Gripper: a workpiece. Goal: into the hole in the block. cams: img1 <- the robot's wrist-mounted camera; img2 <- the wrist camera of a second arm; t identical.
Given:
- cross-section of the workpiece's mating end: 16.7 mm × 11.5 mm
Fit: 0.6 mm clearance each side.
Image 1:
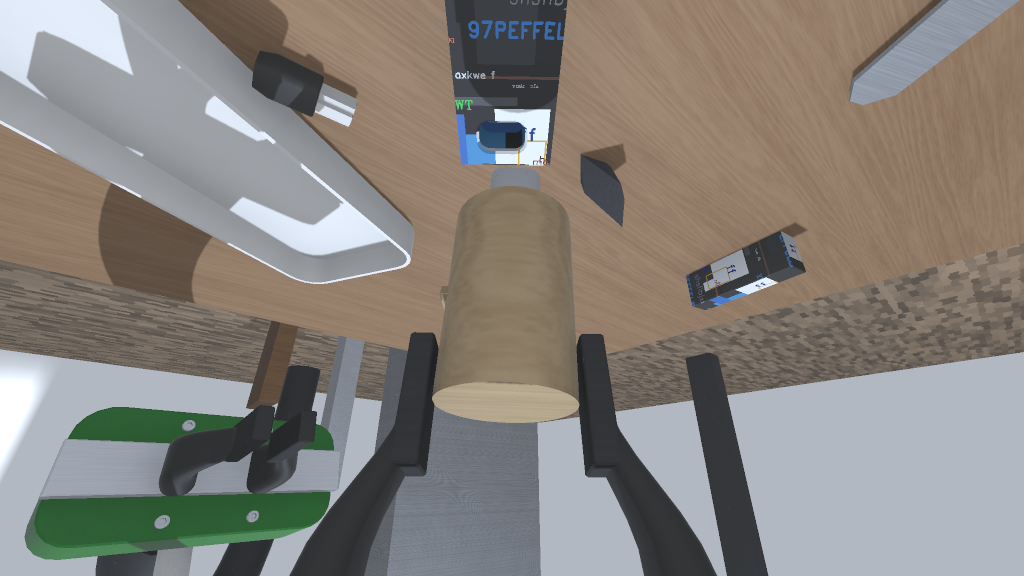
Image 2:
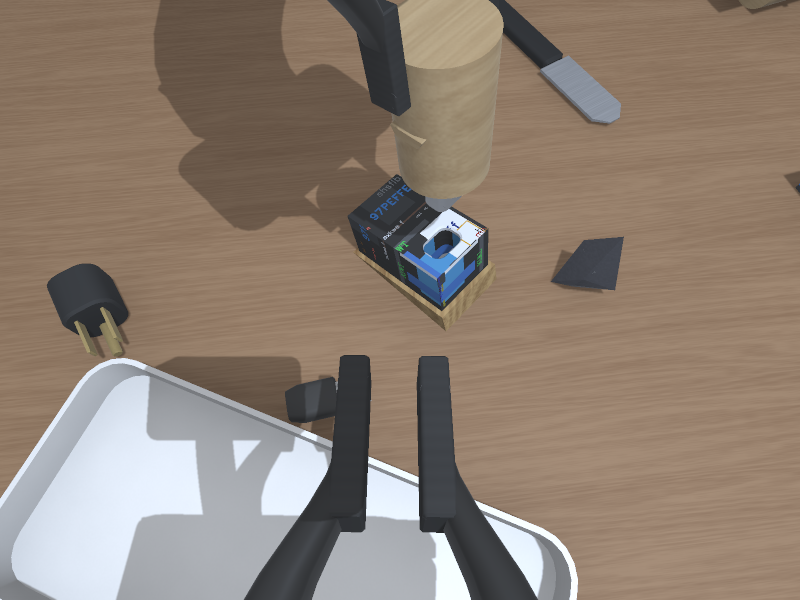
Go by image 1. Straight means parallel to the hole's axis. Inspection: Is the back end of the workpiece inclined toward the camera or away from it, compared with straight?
The back end is inclined 5° away from the camera.
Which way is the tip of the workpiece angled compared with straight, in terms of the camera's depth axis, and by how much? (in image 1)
Toward the camera, 5°
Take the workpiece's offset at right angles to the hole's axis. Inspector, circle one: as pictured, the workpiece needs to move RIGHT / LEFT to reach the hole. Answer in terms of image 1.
Left
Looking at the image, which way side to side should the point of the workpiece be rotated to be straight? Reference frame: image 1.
Left
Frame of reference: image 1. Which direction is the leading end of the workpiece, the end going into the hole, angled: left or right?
right
